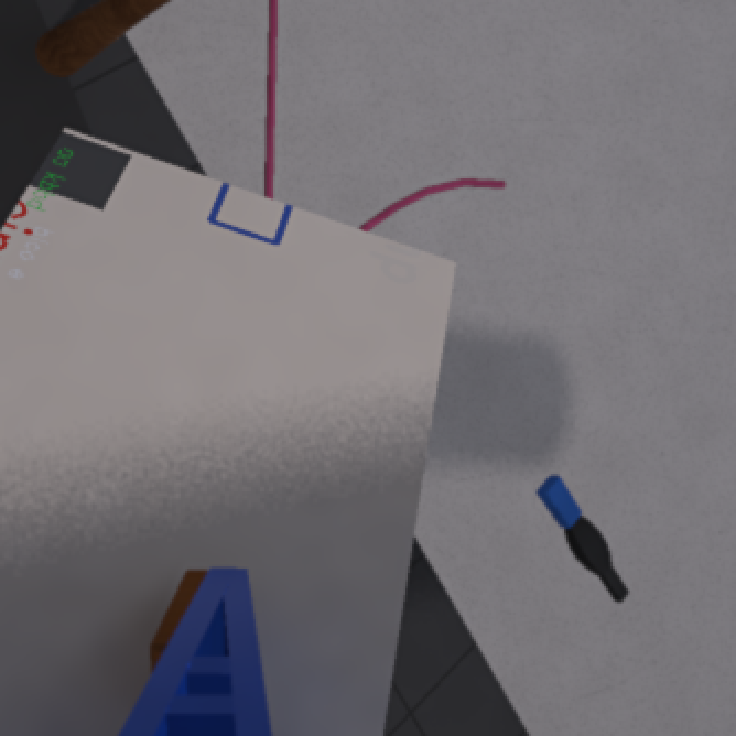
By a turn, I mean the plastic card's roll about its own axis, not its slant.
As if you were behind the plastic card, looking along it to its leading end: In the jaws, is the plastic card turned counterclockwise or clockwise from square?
clockwise

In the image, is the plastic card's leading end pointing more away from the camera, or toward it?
away

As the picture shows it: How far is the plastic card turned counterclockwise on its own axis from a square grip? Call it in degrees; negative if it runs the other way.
-20
